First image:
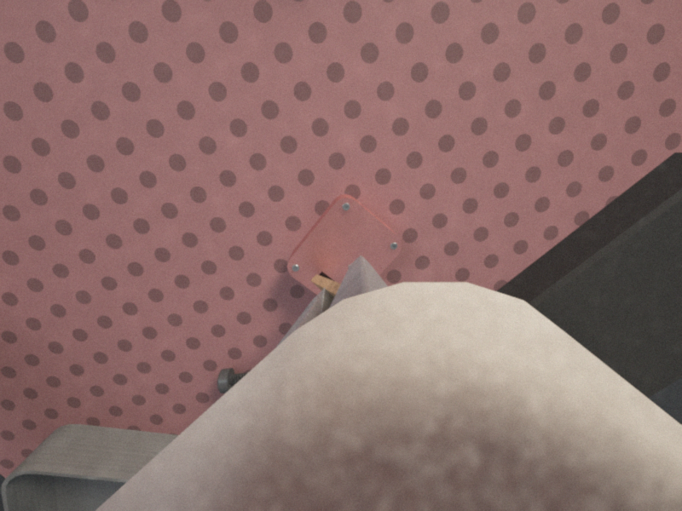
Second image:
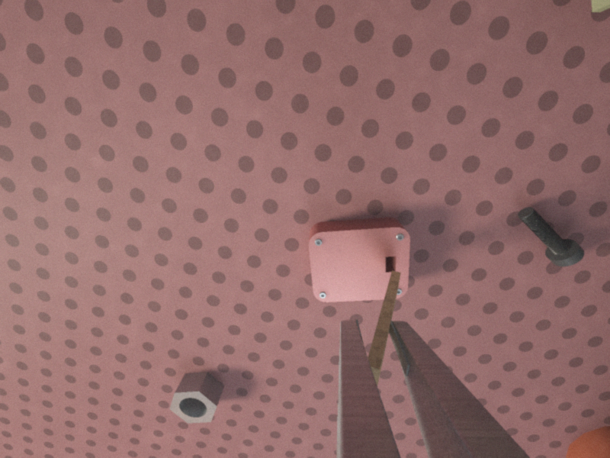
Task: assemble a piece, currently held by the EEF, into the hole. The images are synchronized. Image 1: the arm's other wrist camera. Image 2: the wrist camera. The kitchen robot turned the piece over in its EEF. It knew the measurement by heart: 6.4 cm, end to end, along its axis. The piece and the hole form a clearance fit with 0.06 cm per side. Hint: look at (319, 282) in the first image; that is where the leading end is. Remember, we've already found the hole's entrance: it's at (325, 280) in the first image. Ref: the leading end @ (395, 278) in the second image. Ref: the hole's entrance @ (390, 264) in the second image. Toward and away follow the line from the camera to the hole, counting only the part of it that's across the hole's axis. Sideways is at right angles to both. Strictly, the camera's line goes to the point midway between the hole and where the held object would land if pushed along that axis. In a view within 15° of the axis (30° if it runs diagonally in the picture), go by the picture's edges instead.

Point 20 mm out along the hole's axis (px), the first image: (325, 295)
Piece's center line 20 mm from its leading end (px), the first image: (327, 287)
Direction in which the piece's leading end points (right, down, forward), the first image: [-0.26, -0.01, 0.97]
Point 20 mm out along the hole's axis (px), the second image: (400, 284)
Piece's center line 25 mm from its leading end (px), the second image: (388, 306)
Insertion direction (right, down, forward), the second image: [0.05, -0.36, 0.93]
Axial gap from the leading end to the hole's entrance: 8.7 mm
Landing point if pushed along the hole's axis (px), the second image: (391, 270)
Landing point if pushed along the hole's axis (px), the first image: (319, 276)
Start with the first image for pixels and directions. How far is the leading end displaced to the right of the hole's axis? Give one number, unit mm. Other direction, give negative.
-3.3
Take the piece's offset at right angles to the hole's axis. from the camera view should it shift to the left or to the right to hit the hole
to the right
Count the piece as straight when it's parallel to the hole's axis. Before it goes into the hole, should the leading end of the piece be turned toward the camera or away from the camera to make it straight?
toward
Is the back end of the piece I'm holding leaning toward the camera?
Yes.
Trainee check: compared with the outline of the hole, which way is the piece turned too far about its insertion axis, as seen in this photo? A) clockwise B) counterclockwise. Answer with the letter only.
A
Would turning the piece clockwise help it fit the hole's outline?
No.
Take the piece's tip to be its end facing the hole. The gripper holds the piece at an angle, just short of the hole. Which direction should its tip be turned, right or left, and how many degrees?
Right, 12.0 degrees
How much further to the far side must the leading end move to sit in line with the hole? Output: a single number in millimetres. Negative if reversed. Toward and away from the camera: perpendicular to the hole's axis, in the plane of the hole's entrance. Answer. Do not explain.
1.8
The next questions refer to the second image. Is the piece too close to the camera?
No.
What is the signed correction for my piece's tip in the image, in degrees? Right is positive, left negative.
-19.0°
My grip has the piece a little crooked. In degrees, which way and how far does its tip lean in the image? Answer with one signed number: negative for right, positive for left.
-19.0°
